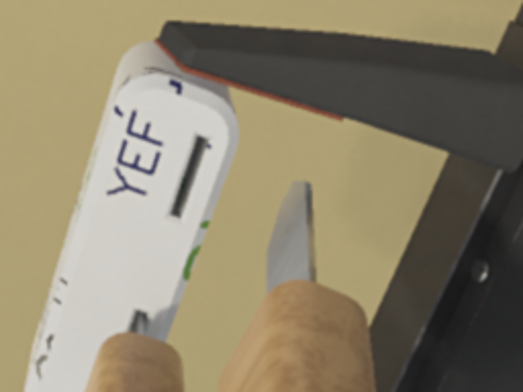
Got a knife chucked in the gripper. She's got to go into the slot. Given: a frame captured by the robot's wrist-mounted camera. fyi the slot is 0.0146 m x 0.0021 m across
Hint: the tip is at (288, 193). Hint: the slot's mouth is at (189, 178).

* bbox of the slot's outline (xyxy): [169, 135, 209, 220]
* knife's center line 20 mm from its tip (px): (289, 257)
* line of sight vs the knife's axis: 27°
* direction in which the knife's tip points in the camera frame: [-0.01, -0.67, 0.74]
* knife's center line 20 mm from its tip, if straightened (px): (302, 235)
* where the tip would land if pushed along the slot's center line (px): (281, 174)

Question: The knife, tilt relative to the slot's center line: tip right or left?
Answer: right

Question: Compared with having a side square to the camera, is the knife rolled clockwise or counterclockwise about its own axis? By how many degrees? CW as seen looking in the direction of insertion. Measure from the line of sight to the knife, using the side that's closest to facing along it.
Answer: 27° clockwise

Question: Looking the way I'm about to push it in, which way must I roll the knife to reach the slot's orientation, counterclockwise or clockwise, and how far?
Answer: Counterclockwise, 4°.

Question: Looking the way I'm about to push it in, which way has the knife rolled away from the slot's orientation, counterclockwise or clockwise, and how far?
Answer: Clockwise, 4°.

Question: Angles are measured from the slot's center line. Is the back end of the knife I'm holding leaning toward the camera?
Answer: No.

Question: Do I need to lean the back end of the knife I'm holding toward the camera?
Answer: Yes.
